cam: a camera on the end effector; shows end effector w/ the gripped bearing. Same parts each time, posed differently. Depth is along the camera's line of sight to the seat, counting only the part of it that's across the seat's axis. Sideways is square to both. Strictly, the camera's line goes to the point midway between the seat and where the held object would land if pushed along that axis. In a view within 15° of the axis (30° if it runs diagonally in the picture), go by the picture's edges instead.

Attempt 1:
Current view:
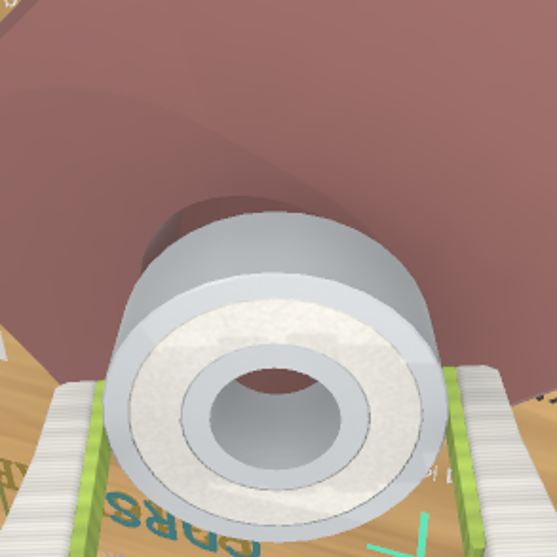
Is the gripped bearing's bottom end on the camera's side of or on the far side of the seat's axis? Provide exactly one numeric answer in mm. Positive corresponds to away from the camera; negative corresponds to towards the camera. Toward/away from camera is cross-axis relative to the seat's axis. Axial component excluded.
-5.4
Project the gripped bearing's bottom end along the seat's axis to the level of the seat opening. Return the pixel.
(298, 305)
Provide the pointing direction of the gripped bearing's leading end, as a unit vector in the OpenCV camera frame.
[0.01, -0.46, 0.89]
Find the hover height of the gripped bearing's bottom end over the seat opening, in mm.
10.0 mm

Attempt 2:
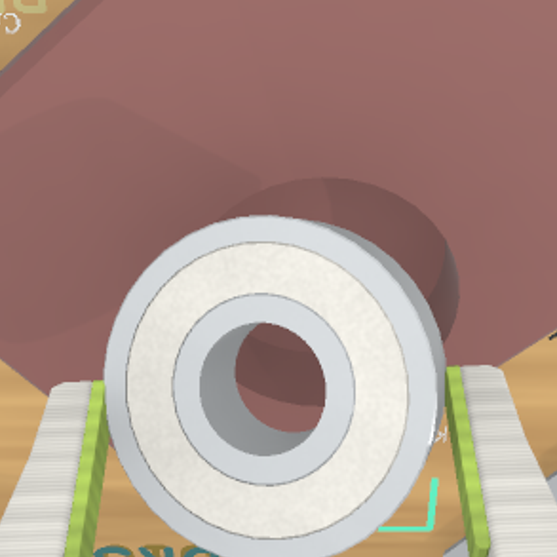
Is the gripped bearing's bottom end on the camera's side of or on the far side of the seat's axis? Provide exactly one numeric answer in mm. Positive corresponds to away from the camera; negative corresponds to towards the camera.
-0.6
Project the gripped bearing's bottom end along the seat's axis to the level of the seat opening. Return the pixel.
(290, 297)
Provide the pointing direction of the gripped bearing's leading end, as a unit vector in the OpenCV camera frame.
[0.25, 0.06, 0.97]
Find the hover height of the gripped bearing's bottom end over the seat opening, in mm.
19.3 mm

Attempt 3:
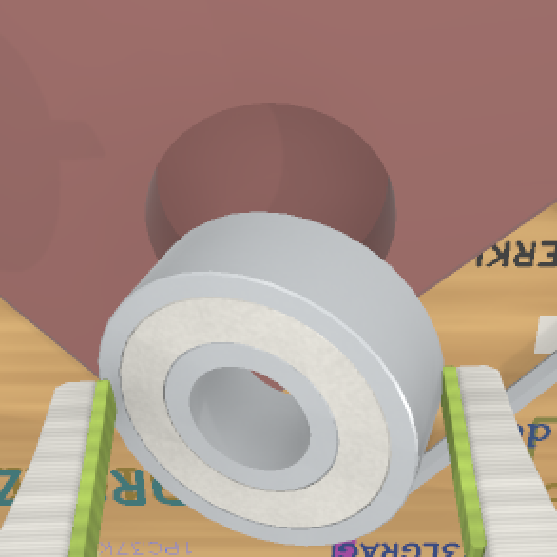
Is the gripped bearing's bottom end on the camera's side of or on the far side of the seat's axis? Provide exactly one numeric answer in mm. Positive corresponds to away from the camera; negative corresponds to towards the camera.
0.7
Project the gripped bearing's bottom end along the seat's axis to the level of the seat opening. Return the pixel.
(289, 223)
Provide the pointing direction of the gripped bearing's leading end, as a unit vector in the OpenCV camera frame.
[0.35, -0.46, 0.82]
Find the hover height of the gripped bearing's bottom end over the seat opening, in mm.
36.5 mm

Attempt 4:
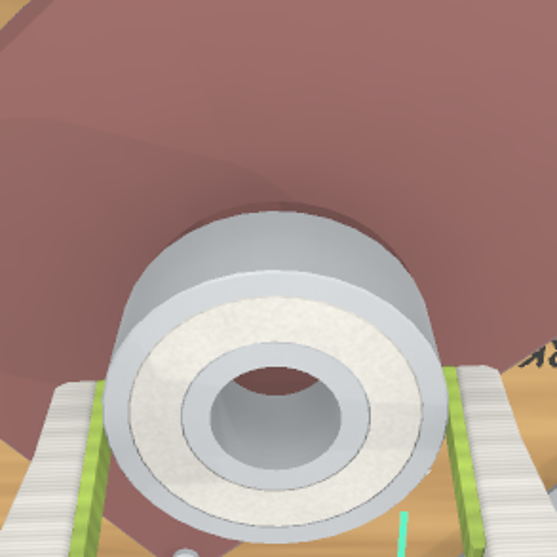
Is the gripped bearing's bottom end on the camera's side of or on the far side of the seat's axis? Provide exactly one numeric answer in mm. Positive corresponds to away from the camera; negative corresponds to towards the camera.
-3.8
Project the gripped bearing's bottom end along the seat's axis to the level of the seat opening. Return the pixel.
(276, 308)
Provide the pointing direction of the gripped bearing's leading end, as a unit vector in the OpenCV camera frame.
[-0.01, -0.44, 0.90]
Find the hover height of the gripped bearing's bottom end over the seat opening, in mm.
10.2 mm

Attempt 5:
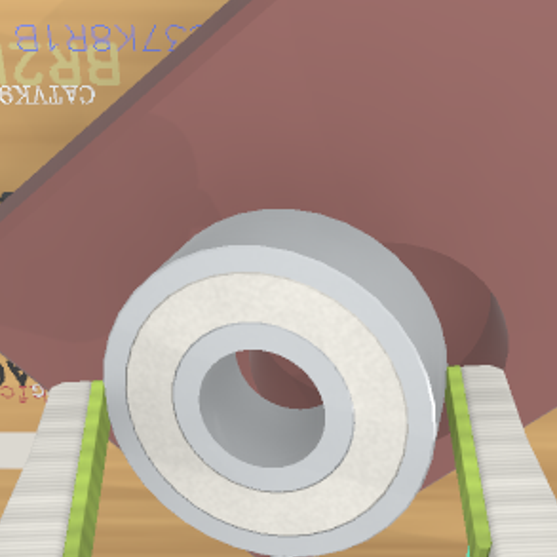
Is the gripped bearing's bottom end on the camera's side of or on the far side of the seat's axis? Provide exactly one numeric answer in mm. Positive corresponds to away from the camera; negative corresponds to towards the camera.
-16.9
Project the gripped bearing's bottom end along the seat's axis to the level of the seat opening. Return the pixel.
(291, 276)
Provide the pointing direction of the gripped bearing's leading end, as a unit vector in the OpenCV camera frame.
[0.26, -0.28, 0.92]
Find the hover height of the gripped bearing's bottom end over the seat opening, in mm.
21.4 mm

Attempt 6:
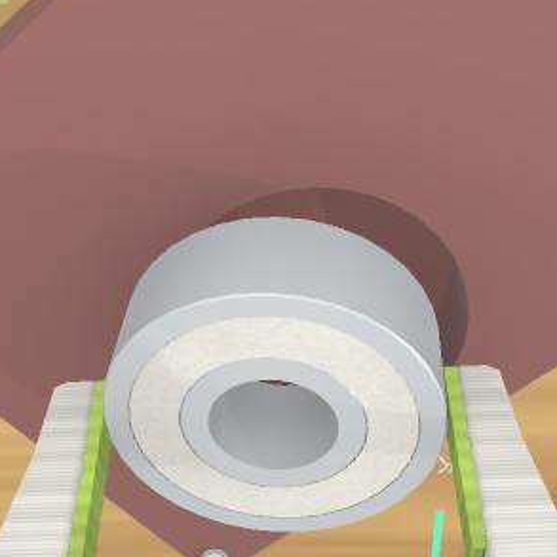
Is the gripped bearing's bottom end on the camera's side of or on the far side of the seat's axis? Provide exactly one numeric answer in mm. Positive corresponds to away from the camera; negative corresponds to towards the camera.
0.1
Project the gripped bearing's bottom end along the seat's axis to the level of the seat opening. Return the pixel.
(281, 324)
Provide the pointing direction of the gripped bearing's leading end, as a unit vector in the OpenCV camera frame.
[0.07, -0.56, 0.82]
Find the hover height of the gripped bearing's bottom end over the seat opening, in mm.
4.7 mm

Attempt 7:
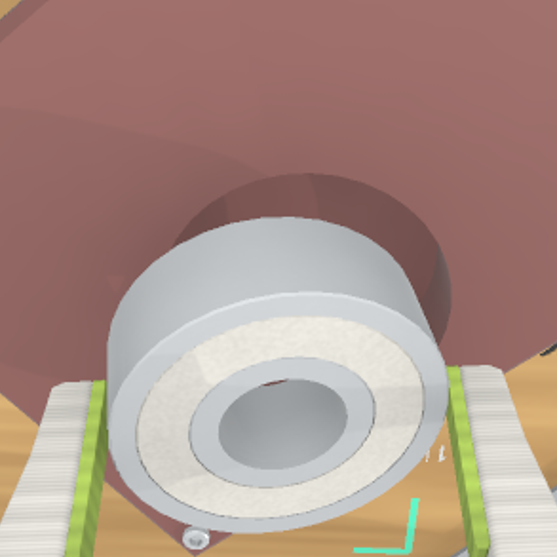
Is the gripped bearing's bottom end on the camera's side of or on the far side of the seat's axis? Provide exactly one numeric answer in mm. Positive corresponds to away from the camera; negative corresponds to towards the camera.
-0.3
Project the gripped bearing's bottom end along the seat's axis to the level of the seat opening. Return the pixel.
(267, 303)
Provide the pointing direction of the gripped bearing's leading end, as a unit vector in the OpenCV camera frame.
[-0.16, -0.56, 0.81]
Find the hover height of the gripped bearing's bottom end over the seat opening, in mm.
10.3 mm

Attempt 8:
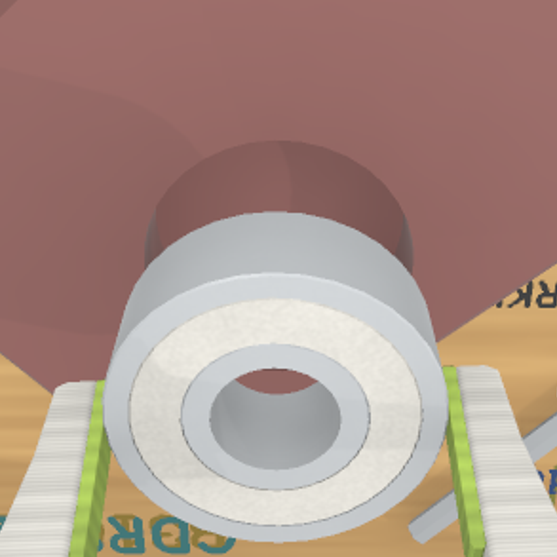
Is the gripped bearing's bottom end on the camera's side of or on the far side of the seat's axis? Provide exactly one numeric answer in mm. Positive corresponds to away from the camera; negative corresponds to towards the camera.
0.0
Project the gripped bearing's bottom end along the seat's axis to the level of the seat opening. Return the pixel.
(278, 263)
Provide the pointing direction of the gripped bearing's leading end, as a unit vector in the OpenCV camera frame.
[0.01, -0.46, 0.89]
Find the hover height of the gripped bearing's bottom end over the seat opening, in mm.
22.9 mm
